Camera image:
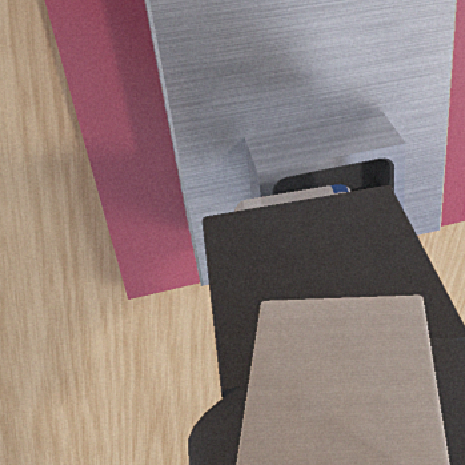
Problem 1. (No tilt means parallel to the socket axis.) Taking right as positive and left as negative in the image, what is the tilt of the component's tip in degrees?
3.4°
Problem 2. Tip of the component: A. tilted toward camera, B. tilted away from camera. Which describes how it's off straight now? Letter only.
B
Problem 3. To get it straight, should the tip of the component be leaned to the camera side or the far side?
Lean it 3.1° to the camera side.
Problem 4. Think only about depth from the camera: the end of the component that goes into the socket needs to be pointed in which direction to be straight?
Toward the camera
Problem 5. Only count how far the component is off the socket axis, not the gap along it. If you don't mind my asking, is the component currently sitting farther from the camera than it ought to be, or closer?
closer
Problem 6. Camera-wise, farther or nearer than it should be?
Nearer
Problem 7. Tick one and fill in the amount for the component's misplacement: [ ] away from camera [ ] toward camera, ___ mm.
Toward camera, 2.6 mm
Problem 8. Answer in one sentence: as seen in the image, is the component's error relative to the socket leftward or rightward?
Its error is leftward.
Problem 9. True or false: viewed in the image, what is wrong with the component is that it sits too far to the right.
False
